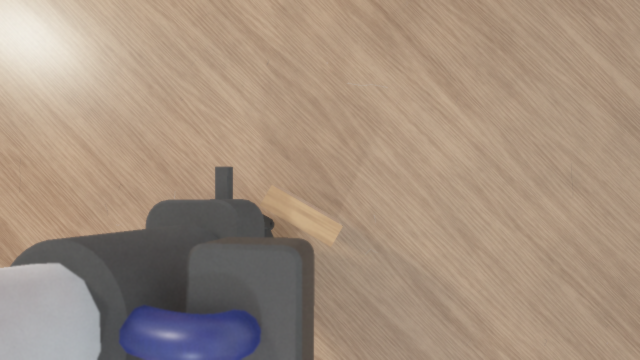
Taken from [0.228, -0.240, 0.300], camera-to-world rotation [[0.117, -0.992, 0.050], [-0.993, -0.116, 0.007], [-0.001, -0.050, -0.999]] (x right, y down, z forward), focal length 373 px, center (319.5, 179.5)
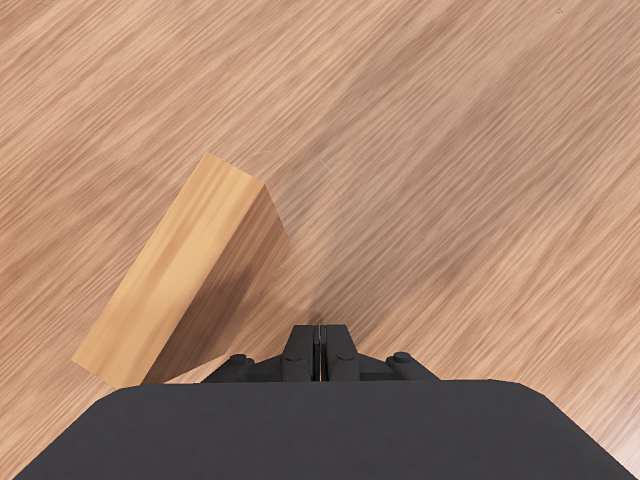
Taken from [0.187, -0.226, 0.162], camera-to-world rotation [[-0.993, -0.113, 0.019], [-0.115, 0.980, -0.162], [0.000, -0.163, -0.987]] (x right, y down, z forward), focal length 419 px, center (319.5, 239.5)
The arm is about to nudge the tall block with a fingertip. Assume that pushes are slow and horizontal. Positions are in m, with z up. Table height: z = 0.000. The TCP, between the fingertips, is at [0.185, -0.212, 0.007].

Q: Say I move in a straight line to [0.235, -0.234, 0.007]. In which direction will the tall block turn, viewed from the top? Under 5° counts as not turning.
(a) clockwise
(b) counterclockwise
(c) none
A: a
